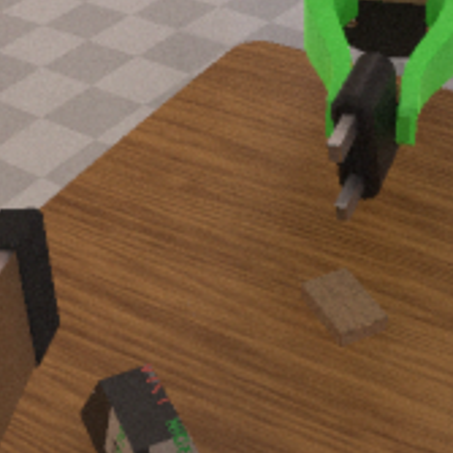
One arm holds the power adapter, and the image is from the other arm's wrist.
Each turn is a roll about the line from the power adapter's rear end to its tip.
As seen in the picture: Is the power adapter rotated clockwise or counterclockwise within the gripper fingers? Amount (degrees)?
7° counterclockwise
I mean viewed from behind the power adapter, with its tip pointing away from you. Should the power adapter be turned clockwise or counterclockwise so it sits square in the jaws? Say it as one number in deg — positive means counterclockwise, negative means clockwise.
+7
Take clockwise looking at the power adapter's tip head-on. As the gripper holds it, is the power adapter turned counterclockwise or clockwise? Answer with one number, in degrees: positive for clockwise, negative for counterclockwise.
-7
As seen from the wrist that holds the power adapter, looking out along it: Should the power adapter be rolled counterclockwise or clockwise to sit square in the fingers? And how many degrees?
7° counterclockwise
